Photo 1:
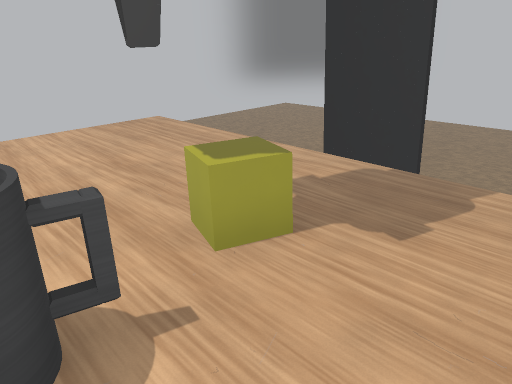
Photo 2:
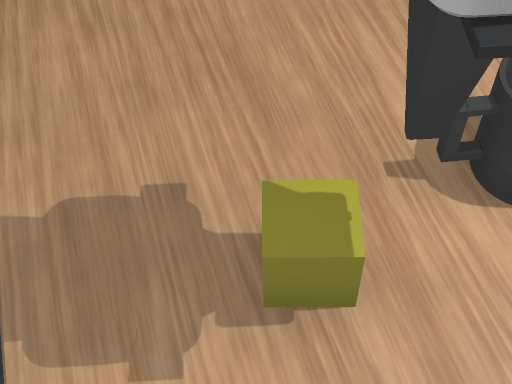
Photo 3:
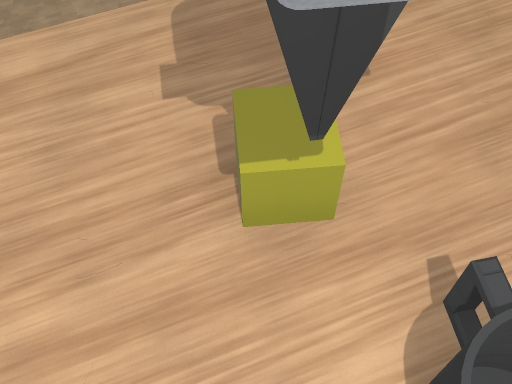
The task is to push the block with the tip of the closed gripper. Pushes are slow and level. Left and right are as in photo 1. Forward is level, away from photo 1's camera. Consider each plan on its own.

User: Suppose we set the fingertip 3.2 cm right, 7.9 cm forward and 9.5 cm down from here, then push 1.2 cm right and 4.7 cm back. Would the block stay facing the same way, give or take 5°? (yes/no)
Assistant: yes

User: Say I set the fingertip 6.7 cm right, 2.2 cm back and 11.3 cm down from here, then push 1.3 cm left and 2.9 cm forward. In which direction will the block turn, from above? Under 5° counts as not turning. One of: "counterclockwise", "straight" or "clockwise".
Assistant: straight

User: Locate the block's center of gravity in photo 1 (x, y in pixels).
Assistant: [237, 189]

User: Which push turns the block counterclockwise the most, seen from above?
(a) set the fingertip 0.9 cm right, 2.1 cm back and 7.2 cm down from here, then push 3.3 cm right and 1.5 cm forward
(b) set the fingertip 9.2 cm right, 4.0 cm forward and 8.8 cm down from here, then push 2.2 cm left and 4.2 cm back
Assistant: (a)

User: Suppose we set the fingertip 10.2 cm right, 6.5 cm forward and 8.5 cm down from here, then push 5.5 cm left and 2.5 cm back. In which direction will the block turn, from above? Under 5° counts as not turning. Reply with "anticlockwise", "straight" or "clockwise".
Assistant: anticlockwise

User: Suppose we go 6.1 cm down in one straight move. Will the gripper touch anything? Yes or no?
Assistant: No

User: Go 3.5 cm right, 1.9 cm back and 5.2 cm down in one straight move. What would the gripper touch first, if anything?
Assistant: Nothing

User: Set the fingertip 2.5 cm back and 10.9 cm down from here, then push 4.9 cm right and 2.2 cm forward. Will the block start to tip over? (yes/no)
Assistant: no

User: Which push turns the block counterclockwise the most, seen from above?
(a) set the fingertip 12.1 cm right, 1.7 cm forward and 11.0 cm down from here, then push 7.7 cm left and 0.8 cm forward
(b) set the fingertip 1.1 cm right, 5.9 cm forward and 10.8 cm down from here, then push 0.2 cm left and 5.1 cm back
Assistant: (b)
